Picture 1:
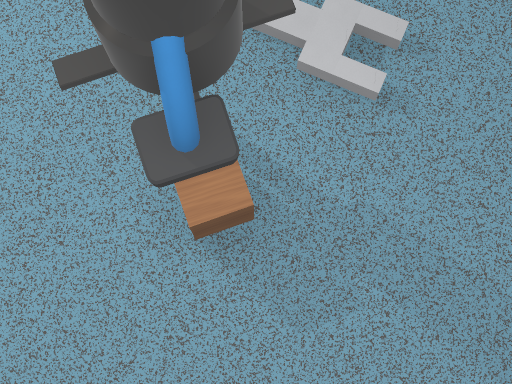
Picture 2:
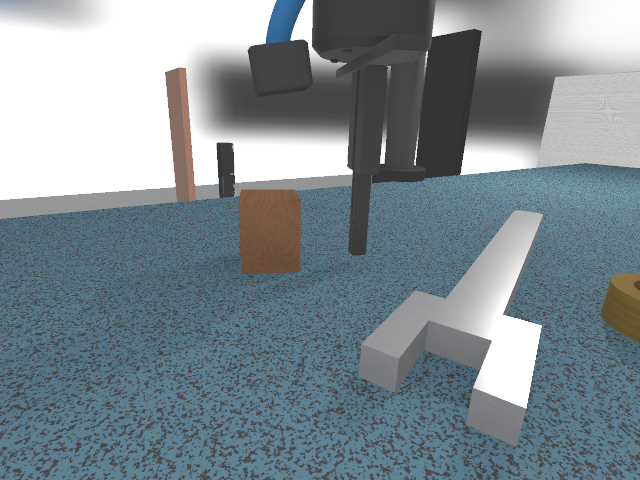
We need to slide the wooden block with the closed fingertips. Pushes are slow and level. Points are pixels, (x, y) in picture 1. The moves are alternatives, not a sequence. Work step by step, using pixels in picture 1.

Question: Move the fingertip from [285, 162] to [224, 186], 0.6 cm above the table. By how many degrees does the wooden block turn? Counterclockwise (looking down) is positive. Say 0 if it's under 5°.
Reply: Center of mass: [213, 195]
Looking along the push, its line passes 0.6 cm right of the center of mass.
Pushing on the right turns it counterclockwise.
Answer: 6

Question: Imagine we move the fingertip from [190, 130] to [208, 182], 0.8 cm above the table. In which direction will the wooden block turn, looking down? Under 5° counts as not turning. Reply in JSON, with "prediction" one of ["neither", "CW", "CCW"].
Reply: Center of mass: [213, 195]
The line of the push goes through the center of mass.
That leaves almost no lever to turn it.
Answer: {"prediction": "neither"}

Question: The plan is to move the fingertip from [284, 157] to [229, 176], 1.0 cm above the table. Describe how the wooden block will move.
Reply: Center of mass: [213, 195]
Looking along the push, its line passes 1.1 cm right of the center of mass.
Pushing on the right turns it counterclockwise.
Answer: It slides, and turns counterclockwise by about 10° (seen from above).

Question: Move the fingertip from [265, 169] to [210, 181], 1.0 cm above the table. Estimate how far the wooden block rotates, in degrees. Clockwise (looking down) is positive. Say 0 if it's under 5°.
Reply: Center of mass: [213, 195]
Looking along the push, its line passes 1.2 cm right of the center of mass.
Pushing on the right turns it counterclockwise.
Answer: -29
